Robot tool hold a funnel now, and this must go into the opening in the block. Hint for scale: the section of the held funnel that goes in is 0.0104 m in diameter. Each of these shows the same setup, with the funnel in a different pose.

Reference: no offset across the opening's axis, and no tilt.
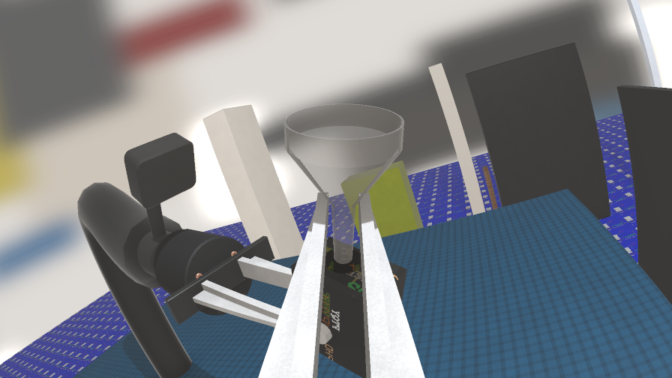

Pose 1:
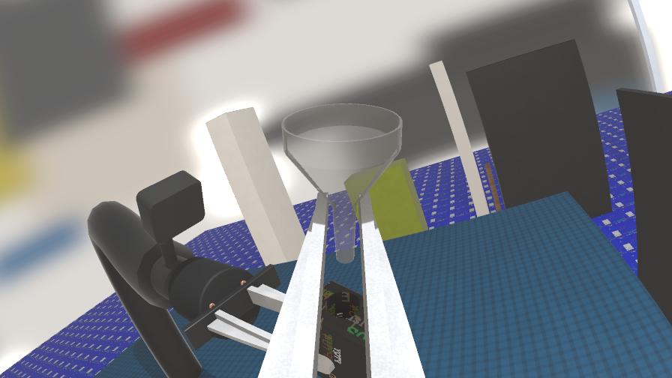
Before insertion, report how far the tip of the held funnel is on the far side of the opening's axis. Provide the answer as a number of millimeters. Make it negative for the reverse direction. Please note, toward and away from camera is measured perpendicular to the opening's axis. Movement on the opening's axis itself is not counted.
-1.4

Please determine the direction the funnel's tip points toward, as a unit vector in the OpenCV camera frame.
[0.03, 0.88, 0.47]

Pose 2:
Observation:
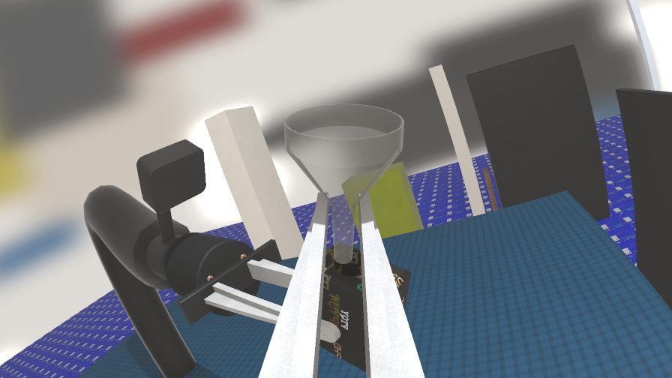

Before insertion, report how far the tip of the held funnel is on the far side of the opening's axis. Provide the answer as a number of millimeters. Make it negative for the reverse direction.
-8.1

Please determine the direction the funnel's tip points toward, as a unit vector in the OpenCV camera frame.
[0.01, 0.89, 0.45]
